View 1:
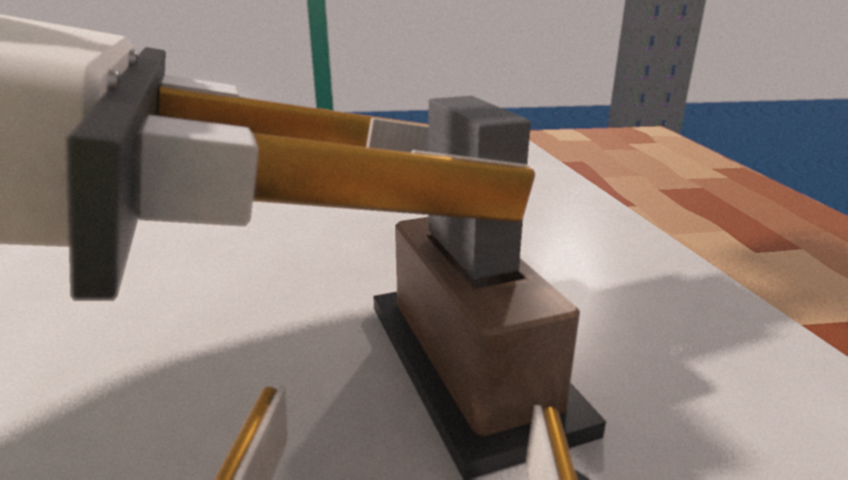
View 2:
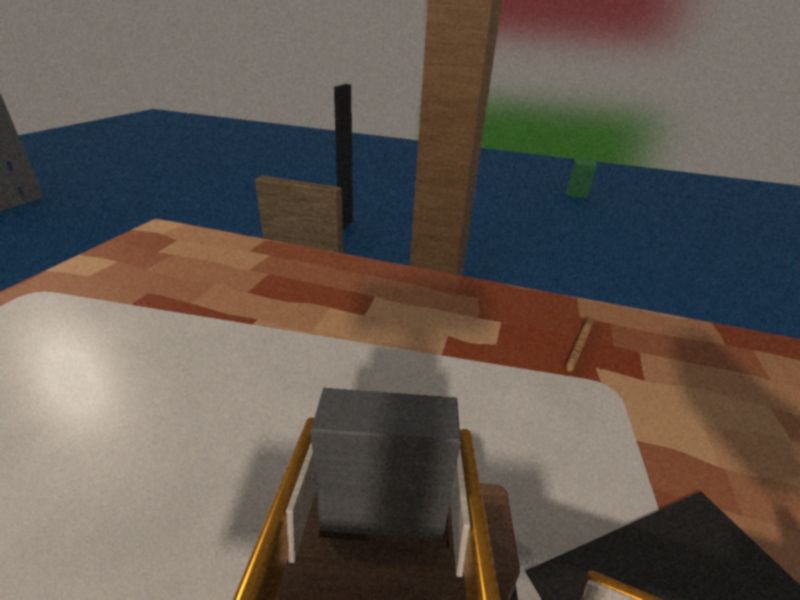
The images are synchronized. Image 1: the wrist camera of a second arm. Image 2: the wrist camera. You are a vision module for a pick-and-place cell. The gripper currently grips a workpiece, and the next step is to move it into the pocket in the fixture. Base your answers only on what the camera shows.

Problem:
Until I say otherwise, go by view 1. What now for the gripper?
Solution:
It's lined up and straight, so push it straight in.

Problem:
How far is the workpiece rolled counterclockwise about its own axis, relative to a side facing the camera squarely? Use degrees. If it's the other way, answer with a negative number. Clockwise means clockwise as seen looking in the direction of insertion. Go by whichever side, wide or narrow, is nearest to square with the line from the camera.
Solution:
25

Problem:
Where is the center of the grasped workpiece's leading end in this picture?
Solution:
(470, 250)

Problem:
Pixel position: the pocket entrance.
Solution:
(472, 255)

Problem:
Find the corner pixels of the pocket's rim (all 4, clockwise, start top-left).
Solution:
(425, 235), (472, 228), (527, 278), (473, 289)

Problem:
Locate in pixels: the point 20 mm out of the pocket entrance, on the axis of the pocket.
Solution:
(475, 193)

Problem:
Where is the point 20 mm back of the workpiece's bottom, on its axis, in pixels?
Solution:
(472, 188)

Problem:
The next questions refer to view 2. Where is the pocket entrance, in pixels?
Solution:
(385, 514)

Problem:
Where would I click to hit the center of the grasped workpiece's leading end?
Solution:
(383, 512)

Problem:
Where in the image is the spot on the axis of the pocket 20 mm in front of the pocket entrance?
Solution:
(387, 472)

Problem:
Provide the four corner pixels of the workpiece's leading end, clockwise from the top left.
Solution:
(331, 488), (439, 496), (440, 539), (322, 530)

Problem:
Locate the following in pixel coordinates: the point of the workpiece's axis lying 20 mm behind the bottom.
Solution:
(385, 470)

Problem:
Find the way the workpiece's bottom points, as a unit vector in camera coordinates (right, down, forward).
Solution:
[-0.05, 0.84, 0.54]

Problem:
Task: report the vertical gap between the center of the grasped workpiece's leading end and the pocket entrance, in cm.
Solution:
0.16

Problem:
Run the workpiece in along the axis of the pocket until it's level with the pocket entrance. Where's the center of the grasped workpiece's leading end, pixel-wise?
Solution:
(383, 515)

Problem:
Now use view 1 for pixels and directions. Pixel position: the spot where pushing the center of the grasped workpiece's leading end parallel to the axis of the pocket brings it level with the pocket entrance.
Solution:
(470, 254)

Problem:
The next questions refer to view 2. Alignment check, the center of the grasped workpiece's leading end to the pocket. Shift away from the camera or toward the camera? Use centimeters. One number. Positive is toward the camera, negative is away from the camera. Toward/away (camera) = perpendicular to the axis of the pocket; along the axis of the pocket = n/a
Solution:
-0.05
